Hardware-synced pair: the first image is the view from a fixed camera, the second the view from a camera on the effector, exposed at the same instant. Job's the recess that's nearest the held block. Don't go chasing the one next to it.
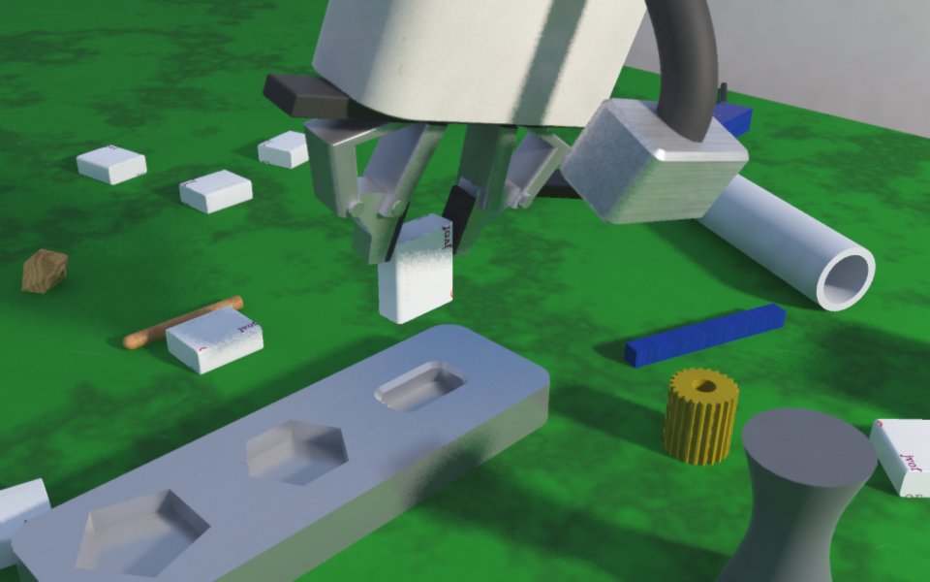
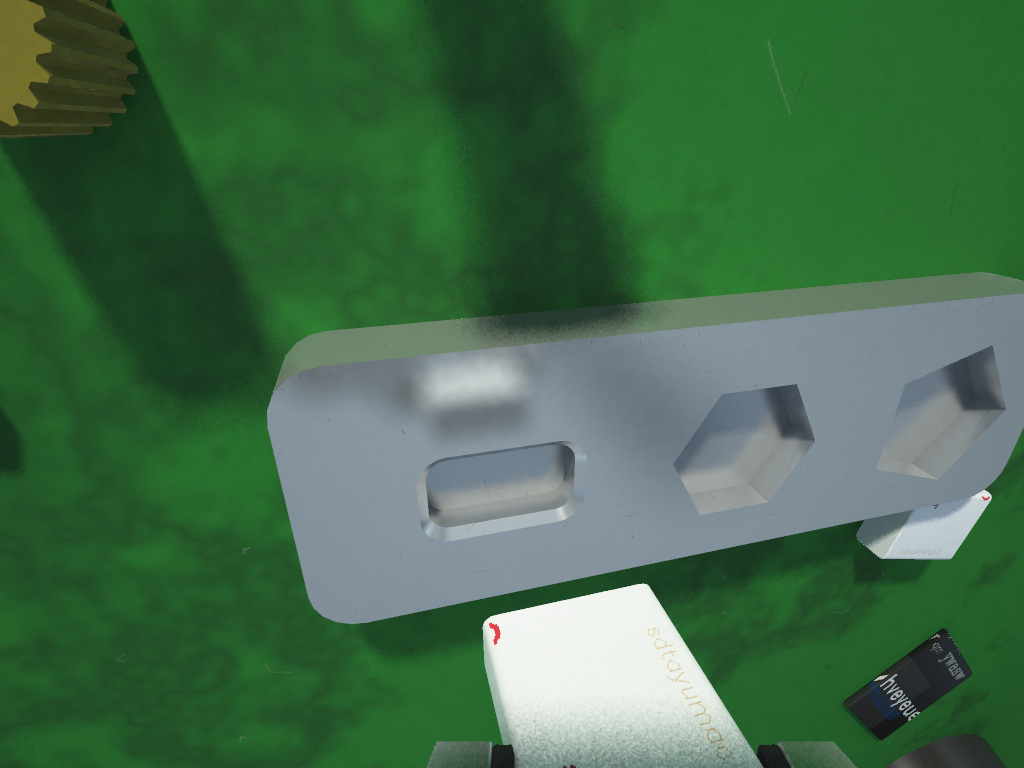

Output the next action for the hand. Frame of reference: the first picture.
It's lined up and straight, so slide it straight in.
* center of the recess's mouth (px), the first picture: [422, 385]
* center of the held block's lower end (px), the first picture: [416, 306]
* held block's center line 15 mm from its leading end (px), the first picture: [415, 263]
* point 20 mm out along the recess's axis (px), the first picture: [421, 332]
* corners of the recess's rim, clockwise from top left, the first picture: [374, 393], [437, 360], [468, 378], [405, 412]
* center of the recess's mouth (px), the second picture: [505, 491]
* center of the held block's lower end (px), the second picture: [567, 624]
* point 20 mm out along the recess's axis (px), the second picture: [536, 571]
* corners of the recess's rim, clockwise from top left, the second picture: [425, 469], [579, 446], [575, 511], [431, 537]
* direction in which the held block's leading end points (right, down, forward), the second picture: [-0.25, -0.42, 0.87]
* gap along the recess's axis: 29.8 mm
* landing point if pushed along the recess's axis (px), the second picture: [512, 493]
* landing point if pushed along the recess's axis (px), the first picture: [417, 386]
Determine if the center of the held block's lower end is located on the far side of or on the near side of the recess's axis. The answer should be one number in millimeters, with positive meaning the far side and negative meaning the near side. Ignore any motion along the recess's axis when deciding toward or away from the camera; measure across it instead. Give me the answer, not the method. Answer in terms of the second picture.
1.0
